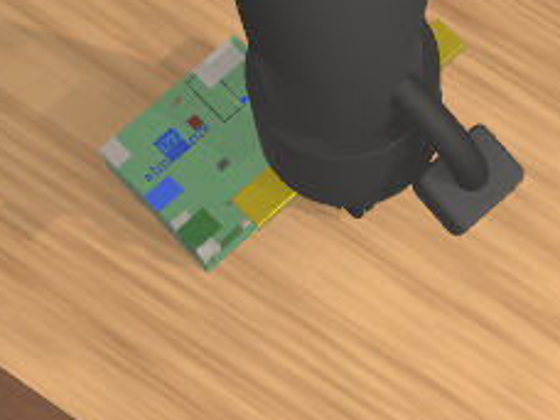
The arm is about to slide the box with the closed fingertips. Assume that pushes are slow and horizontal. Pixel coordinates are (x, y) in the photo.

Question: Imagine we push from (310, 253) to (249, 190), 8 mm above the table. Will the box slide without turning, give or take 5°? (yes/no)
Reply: yes
